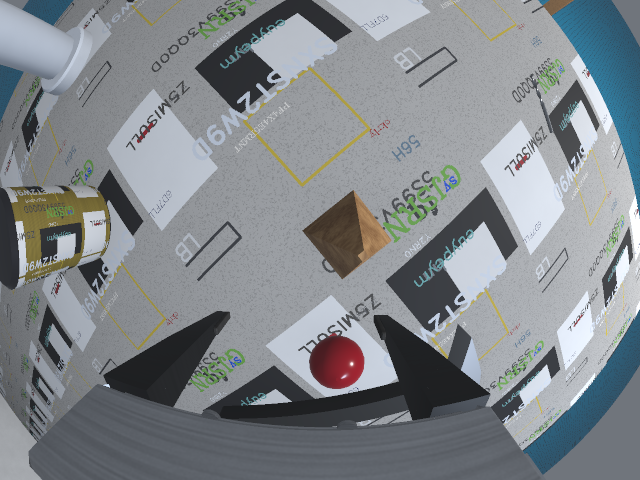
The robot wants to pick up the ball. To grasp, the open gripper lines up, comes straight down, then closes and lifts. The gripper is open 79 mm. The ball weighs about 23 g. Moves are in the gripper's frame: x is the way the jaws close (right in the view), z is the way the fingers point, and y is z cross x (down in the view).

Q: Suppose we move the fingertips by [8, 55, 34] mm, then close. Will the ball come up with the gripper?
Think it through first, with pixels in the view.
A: Open fingertips: [263, 360] and [369, 361]
Their height above the table: 24 mm
Way in: clear.
The fingers overlap it by 18 mm from their tips.
Width at the pads: 40 mm
Once gripped, the pads press on it about 10° from head-on.
Weight: about 23 g
Center of mass: [336, 362], 2 mm horizontally from the middle of where it's gripped
The pads can hold that.
Answer: Yes.

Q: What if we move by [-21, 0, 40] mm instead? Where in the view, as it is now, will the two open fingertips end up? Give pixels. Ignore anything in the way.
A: [221, 289] and [332, 292]

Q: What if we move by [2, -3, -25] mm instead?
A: [218, 331] and [389, 335]

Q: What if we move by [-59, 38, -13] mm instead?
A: [150, 365] and [266, 385]
